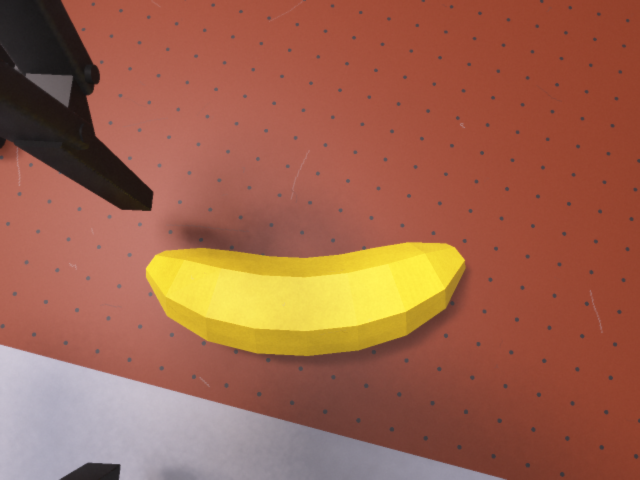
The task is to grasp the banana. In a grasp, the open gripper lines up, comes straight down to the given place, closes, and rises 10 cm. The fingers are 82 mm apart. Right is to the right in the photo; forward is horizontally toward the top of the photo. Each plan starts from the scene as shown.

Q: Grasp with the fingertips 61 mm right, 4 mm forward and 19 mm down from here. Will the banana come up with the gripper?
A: Yes

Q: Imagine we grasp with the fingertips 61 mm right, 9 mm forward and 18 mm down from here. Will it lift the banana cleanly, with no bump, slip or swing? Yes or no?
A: Yes

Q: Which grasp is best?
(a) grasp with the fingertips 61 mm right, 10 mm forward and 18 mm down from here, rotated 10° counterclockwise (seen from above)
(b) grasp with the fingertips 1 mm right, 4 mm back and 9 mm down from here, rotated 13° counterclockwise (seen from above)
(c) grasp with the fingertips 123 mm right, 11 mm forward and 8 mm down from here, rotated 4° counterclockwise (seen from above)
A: (a)
